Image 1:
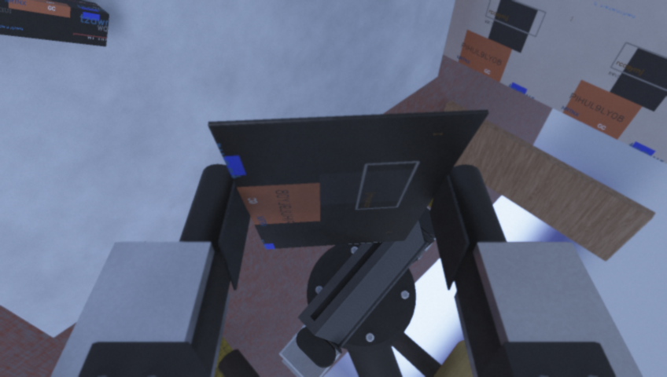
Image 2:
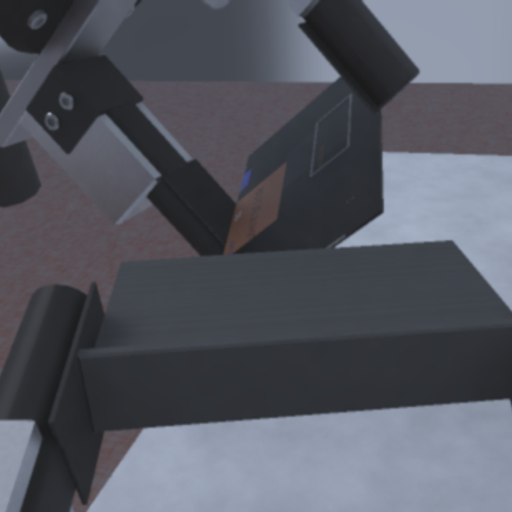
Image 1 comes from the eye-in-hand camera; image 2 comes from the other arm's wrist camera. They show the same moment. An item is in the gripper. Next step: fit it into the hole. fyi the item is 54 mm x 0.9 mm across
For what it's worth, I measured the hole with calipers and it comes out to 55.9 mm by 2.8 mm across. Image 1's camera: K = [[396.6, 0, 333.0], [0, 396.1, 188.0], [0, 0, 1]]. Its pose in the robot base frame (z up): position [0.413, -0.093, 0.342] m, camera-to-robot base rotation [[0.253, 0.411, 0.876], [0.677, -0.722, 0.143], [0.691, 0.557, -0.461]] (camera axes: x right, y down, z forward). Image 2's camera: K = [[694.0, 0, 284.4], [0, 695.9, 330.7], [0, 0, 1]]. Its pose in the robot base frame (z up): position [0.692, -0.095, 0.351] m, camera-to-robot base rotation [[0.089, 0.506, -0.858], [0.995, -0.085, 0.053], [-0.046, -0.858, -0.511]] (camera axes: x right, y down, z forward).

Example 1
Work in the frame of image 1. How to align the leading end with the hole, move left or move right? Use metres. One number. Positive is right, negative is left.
0.0054

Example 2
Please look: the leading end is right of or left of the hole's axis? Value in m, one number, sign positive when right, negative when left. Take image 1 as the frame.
-0.0054

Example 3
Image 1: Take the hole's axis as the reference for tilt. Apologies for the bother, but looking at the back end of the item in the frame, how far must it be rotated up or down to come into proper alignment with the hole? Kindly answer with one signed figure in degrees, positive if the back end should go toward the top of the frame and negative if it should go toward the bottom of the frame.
+2.5°

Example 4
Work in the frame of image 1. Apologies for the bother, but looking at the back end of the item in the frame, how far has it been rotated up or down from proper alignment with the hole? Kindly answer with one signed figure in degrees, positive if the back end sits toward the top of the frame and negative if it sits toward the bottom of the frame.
-2.5°

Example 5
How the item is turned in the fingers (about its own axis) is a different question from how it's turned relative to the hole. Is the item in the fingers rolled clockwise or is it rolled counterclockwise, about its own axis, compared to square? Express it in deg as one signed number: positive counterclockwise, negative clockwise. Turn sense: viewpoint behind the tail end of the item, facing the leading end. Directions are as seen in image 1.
4.1

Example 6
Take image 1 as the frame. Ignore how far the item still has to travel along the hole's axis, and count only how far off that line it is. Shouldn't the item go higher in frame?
No

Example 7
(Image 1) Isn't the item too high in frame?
Yes

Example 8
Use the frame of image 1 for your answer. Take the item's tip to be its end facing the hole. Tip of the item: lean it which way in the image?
Right

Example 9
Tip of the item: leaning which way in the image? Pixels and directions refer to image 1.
Left

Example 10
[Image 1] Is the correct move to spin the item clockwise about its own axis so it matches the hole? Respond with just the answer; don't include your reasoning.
No

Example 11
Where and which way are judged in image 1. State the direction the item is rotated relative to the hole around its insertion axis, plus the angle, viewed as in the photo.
clockwise, 42.2°
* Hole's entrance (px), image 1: (358, 265)
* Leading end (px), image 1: (335, 244)
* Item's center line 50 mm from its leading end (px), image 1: (342, 192)
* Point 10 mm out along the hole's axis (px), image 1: (352, 259)
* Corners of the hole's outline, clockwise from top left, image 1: (399, 213), (404, 217), (314, 321), (309, 316)
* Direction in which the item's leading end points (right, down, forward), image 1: [-0.03, 0.41, 0.91]
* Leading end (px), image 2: (284, 280)
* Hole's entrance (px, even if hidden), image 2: (290, 275)
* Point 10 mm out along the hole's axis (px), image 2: (285, 256)
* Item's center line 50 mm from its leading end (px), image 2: (301, 163)
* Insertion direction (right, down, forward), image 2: [0.09, 0.47, -0.88]
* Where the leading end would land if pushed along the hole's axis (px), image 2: (291, 310)
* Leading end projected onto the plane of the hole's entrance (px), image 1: (345, 254)
